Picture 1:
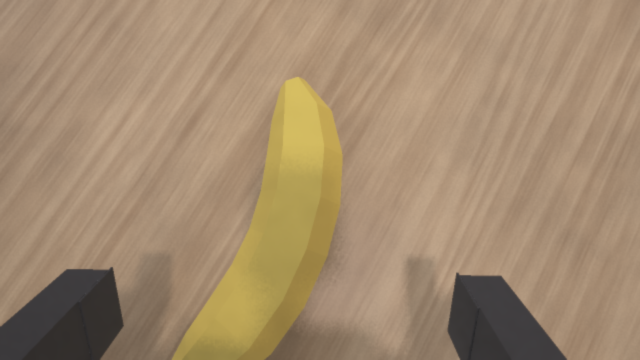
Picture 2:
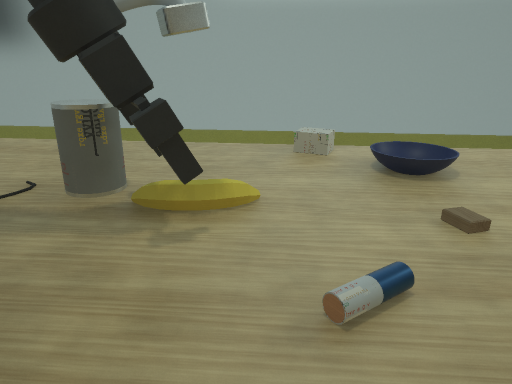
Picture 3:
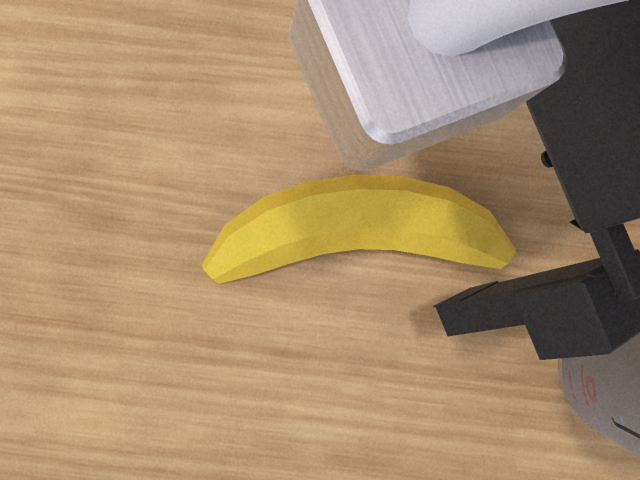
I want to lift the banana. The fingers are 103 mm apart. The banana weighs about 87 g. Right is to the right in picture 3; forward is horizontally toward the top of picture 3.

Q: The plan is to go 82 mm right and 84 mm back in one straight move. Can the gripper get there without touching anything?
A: No.
